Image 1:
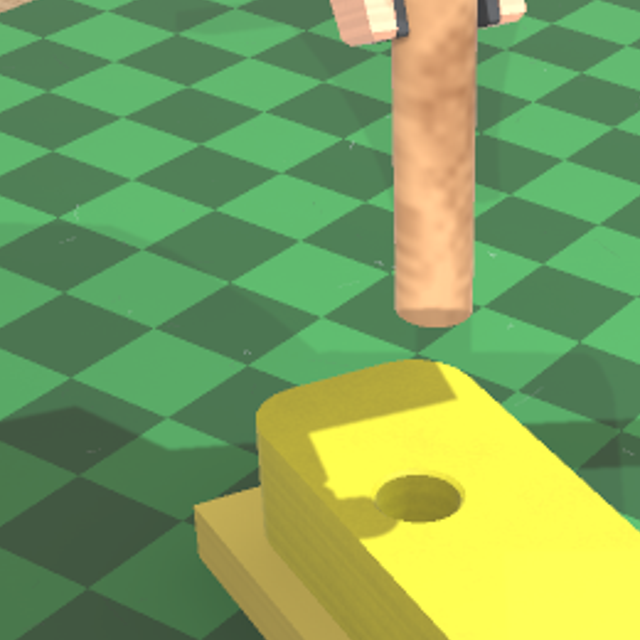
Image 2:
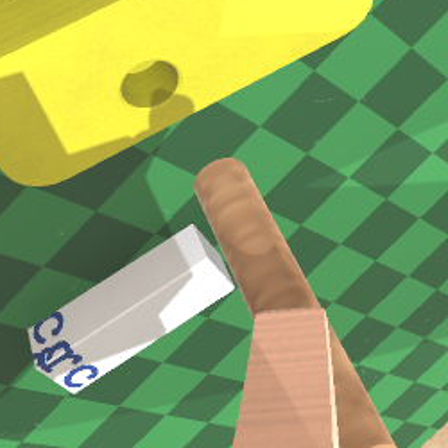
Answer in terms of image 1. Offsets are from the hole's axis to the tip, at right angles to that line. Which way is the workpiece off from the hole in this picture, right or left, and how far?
Right, 2 mm
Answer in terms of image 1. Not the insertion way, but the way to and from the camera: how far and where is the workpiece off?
4 mm too close to the camera
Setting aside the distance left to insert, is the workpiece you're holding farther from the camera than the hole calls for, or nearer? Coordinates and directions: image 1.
Nearer
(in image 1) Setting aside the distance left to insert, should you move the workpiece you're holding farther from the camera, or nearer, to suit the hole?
Farther
